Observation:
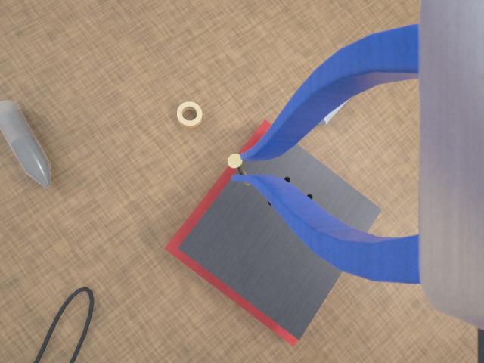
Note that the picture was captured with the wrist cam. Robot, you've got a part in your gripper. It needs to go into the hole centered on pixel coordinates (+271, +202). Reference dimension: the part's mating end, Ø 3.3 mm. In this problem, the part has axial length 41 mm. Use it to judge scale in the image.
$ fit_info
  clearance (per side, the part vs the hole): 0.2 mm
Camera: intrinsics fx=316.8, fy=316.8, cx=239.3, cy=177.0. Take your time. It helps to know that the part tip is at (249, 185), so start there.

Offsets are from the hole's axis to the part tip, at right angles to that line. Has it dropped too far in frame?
No
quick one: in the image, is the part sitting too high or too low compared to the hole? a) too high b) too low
a
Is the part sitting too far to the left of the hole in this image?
Yes
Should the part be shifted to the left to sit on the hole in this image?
No
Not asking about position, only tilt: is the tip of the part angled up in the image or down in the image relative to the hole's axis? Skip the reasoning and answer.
Down
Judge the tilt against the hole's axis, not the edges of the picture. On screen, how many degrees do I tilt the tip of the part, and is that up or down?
10°, up
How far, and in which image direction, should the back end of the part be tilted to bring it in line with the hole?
19° to the right
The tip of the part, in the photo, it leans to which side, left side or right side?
right
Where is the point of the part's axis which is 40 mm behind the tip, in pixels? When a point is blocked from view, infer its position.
(235, 161)
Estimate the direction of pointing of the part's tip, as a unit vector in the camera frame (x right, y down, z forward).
[0.20, 0.32, 0.93]
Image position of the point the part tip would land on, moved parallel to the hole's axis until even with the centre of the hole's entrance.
(242, 190)
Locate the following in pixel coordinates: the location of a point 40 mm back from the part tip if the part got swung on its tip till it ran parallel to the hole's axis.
(263, 175)
